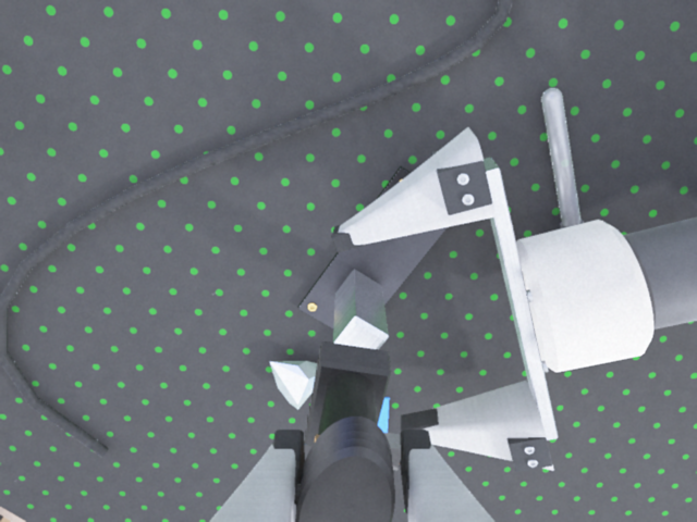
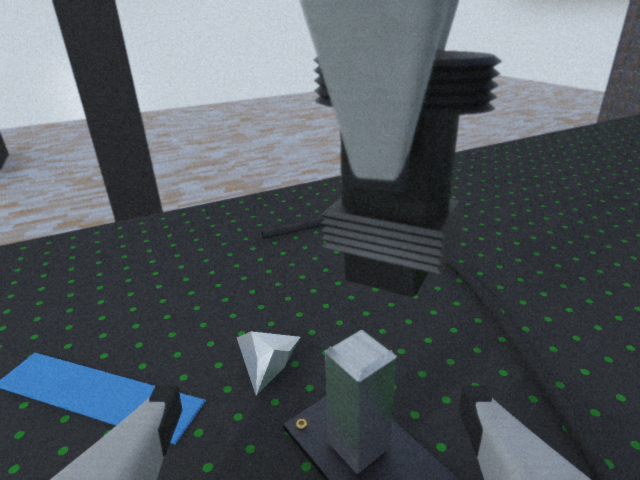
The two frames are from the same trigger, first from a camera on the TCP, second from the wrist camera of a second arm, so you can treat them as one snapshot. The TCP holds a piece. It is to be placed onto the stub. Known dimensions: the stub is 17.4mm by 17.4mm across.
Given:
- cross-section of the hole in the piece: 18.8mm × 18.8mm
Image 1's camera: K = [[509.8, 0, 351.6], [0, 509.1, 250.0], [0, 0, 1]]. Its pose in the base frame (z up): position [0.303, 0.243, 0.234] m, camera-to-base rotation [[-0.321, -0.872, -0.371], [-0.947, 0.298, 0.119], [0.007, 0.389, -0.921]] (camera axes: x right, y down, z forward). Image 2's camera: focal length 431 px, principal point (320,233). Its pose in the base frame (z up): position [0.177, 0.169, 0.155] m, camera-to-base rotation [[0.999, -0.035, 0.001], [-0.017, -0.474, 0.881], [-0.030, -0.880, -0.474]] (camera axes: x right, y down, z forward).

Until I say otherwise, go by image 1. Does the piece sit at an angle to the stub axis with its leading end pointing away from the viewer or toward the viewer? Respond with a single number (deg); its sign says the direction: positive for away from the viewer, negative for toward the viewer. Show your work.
Leading end at (346,370)
50 mm back along its center line: (345,483)
If it were straight, that would be at (346,482)
The difference has a component of 1.0 px away from the viewer
At about 2.76 px/mm, that's 1.0 / 2.76 = 0.4 mm
Its back end leans asin(0.4 / 50) = 0° that way
So: 0
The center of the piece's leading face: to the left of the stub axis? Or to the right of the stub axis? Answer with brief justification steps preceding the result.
Leading end at (346,370), stub at (360,343)
Gap along the axis ≈ 28.7 mm
Pushed straight on, it lands at (347,327)
Its miss has a component of 13.4 px to the left
Scale that way ≈ 2.41 px/mm
Offset = 13.4 / 2.41 = 5.6 mm
So: Left
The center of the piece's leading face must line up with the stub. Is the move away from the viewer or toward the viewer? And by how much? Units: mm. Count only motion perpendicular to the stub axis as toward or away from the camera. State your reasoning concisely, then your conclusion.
Image 1: leading end at (346,370), stub at (360,343)
Image 2: leading end at (390,270), stub at (360,349)
Let g be the gap along the axis, d the offset away from image 1's camera, and s the offset to the right in image 1
s ≈ -5.6 mm
In image 1 it looks 9.3 mm out along the axis: 0.55 g + 0.84 d + 0.02 s = 9.3
In image 2 it looks 8.6 mm across the axis (right is positive): -0.98 d - 0.2 s = 8.6
Solving: g = 28.8 mm, d = -7.6 mm
So: Away, 7.6 mm
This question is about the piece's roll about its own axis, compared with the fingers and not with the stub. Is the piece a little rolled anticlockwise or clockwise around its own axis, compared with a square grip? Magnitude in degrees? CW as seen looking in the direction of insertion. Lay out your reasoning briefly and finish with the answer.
Across its leading end, its midline runs from (316,365) to (376,374)
Square in the fingers, that would run from (316,370) to (377,370)
So it's rolled about 10° clockwise
So: Clockwise, 10°
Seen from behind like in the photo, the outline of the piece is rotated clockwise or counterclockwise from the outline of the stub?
counterclockwise
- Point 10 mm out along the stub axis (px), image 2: (361,325)
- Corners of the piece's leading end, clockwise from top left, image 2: (370,246), (435,261), (414,298), (342,280)
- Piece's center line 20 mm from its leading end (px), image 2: (393,210)
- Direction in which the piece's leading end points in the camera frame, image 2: [0.04, 0.88, 0.47]
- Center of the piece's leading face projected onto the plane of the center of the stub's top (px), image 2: (386,342)
